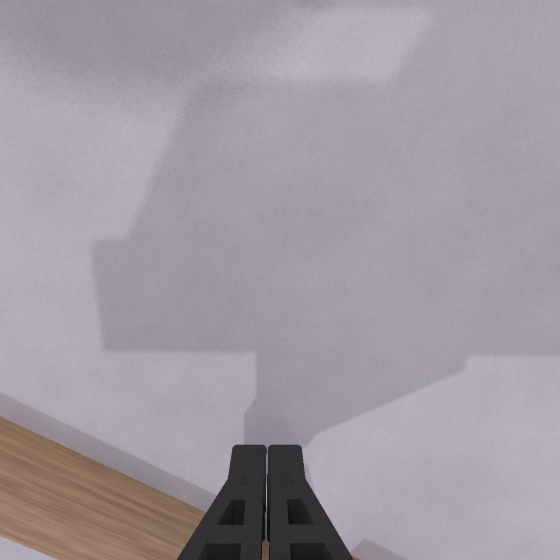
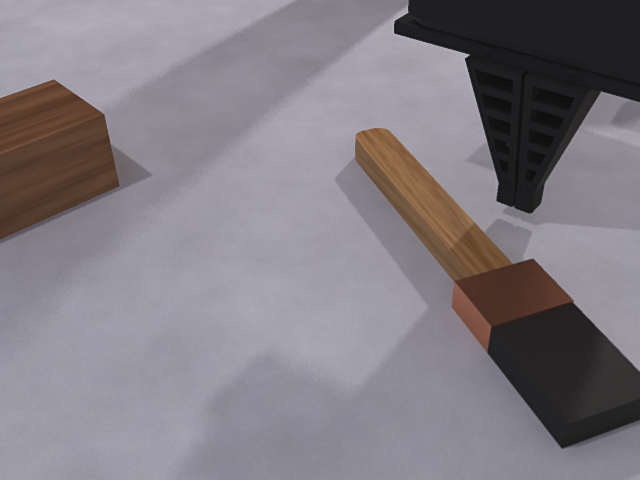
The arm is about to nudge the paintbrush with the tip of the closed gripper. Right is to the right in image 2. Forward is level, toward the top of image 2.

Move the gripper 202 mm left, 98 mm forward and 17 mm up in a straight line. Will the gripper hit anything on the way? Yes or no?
Yes
